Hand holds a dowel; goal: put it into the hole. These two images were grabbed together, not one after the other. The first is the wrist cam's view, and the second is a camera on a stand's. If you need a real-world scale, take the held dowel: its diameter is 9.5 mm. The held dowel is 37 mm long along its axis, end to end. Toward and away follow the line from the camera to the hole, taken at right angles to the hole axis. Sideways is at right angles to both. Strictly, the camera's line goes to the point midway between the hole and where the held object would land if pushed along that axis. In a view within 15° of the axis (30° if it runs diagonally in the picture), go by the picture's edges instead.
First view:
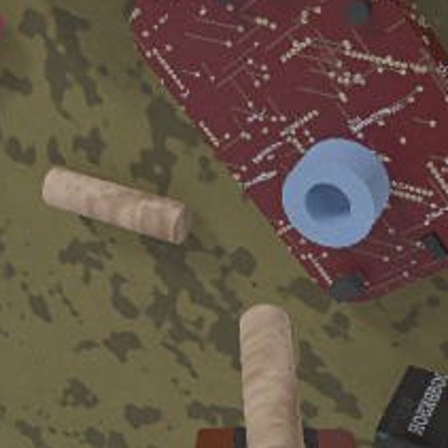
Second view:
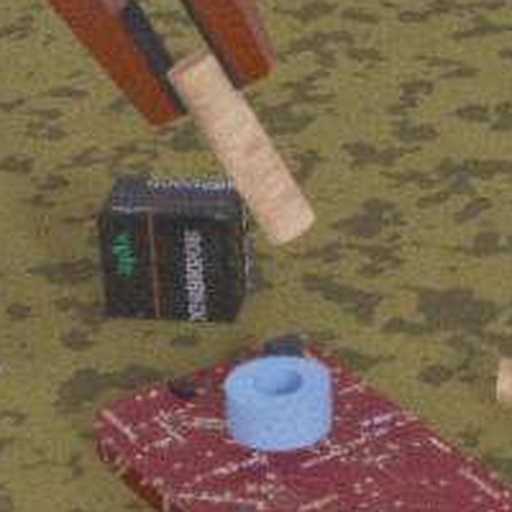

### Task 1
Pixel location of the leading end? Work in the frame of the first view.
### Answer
[264, 324]

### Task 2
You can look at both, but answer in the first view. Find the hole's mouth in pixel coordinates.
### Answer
[327, 205]

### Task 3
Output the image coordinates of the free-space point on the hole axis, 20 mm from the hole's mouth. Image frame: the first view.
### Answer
[287, 260]

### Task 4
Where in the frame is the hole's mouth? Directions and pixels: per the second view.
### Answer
[277, 382]

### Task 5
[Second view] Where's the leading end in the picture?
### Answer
[292, 228]

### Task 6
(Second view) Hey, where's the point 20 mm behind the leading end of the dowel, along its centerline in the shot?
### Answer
[237, 138]

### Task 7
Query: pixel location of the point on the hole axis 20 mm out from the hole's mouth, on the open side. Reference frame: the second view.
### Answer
[272, 286]

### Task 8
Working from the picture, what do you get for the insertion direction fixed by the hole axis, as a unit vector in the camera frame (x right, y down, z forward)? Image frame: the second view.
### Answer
[0.07, 0.84, 0.55]

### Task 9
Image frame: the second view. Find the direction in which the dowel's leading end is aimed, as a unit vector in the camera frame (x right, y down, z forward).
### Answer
[0.52, 0.76, 0.40]

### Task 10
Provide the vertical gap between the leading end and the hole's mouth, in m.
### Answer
0.0258

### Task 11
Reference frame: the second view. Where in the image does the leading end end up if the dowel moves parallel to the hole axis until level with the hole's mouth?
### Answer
[297, 351]

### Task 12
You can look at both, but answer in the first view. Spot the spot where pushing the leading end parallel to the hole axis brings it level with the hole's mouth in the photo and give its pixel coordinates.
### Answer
[315, 251]

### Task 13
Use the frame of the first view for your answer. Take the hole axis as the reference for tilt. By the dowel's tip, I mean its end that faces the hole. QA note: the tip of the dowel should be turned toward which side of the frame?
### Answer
Right

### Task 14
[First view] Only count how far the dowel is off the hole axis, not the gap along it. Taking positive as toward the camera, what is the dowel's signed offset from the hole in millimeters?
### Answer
-11.2 mm

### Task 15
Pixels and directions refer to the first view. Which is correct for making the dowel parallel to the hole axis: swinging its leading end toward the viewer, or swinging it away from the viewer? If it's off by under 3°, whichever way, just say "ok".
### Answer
toward
